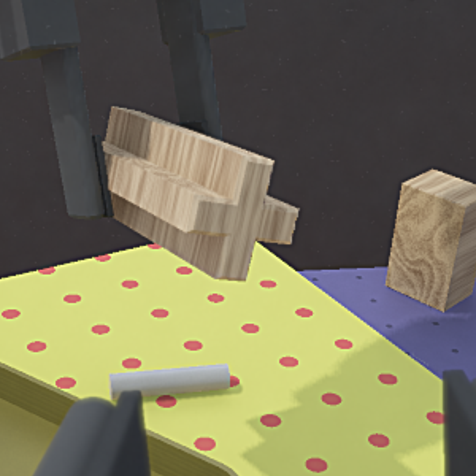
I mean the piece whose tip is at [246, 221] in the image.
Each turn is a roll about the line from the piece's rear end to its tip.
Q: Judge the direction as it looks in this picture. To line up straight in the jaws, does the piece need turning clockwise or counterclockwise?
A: Counterclockwise
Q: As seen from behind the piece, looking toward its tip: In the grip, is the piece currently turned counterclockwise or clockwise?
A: Counterclockwise
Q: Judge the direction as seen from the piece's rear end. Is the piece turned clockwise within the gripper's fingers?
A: No
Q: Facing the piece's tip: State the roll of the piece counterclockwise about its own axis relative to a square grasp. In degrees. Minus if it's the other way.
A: -17
